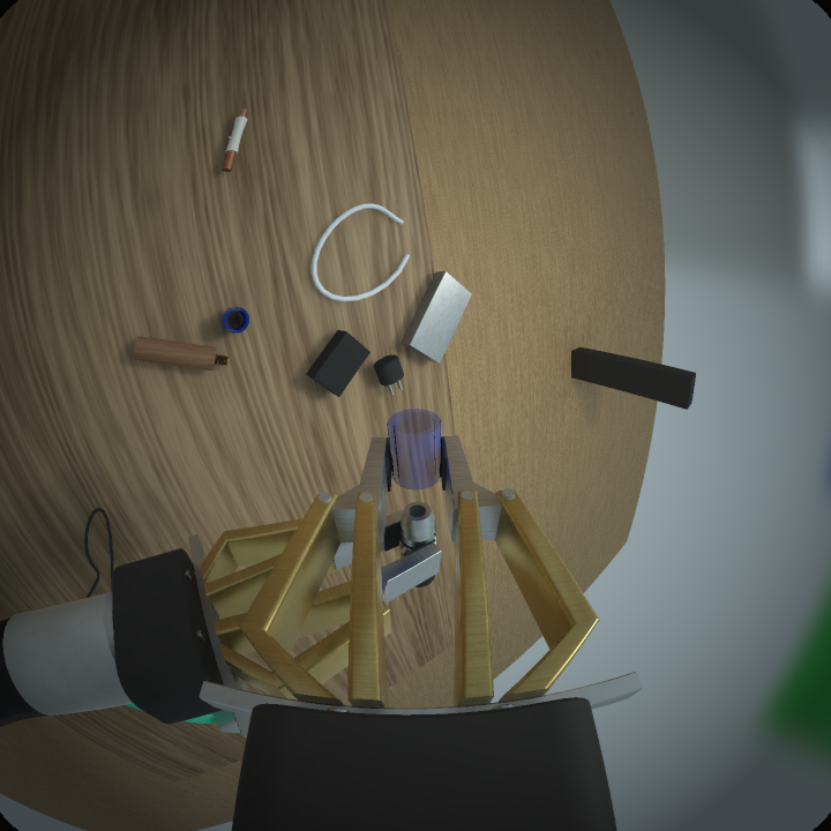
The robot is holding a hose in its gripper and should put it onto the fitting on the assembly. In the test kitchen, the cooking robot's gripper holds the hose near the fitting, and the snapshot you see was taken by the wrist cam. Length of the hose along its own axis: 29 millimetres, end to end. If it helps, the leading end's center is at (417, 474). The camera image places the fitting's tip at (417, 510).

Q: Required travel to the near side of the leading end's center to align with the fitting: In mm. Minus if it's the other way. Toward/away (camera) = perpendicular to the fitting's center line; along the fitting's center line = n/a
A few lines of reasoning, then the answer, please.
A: Leading end at (417, 474), fitting at (417, 510)
Gap along the axis ≈ 19.9 mm
Pushed straight on, it lands at (417, 504)
Its miss has a component of 6.7 px to the far side
Scale that way ≈ 1.4 px/mm
Offset = 6.7 / 1.4 = 4.8 mm
Answer: 4.8
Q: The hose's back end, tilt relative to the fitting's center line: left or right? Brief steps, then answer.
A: Leading end at (417, 474)
20 mm back along its center line: (414, 438)
If it were straight, that would be at (416, 438)
The difference has a component of 1.6 px left
At about 2.28 px/mm, that's 1.6 / 2.28 = 0.7 mm
Its back end leans asin(0.7 / 20) = 2° that way, so its leading end points right
Answer: left
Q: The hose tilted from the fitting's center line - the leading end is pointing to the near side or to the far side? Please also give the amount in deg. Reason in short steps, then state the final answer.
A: If it were straight, the hose would be seen about 50° from end-on
It's seen about 51° from end-on
Its back end leans 51 - 50 = 1° to the far side, so its leading end points to the near side
Answer: near side, 1°
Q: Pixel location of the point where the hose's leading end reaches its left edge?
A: (392, 475)
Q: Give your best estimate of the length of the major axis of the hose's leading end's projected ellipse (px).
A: 49 px
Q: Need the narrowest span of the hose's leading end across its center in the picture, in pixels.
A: 31 px
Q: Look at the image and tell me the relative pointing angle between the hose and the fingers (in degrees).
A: 90°
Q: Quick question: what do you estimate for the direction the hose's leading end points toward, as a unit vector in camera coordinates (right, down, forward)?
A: [0.05, 0.86, 0.50]
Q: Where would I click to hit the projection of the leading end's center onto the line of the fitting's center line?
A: (416, 480)
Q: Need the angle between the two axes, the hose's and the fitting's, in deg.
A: 2°
